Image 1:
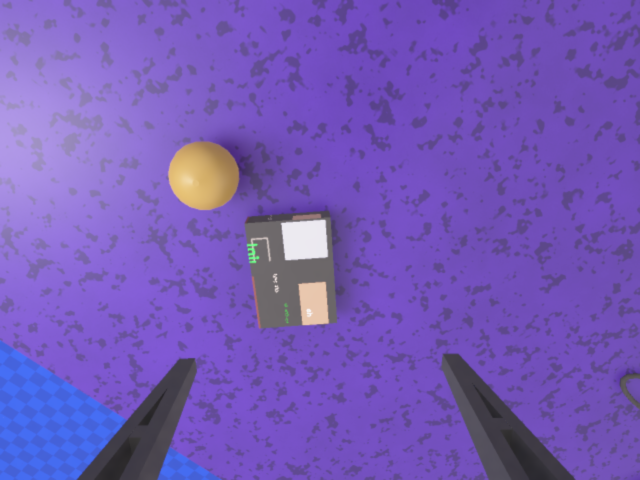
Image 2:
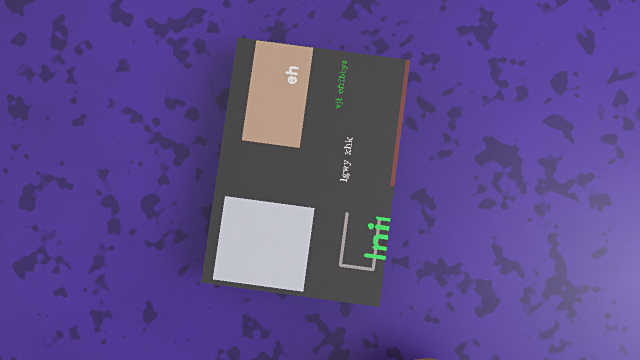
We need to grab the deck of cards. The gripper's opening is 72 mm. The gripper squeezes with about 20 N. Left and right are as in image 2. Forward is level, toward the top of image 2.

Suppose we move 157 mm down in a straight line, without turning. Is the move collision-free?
Yes
